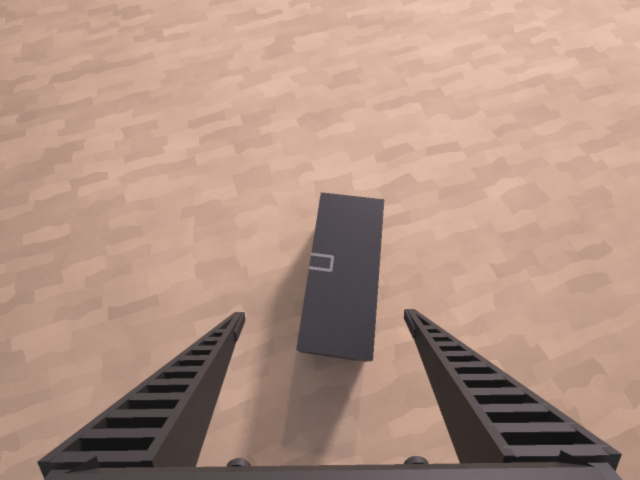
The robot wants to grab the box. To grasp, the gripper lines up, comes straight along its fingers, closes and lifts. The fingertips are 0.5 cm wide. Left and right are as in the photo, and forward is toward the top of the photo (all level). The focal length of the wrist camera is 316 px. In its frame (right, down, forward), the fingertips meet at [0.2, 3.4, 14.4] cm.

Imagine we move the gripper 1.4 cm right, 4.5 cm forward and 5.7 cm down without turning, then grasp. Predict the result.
It's held firmly, and lifts cleanly.

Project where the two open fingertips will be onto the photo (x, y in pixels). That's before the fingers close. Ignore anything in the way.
[291, 260] and [398, 258]

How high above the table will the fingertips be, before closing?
0.8 cm

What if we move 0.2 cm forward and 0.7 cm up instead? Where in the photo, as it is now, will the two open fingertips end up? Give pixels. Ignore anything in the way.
[241, 309] and [406, 306]

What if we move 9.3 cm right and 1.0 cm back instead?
[453, 340] and [619, 337]

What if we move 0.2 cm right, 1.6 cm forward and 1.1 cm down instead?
[257, 287] and [400, 285]

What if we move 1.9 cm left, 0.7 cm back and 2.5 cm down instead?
[219, 337] and [357, 334]

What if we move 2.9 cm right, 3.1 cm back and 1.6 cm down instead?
[309, 388] and [464, 386]

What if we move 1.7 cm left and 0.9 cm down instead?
[215, 318] and [364, 316]

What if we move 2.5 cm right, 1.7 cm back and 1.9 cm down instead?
[302, 357] and [449, 355]

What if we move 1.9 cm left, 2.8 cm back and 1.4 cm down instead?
[207, 381] and [362, 379]
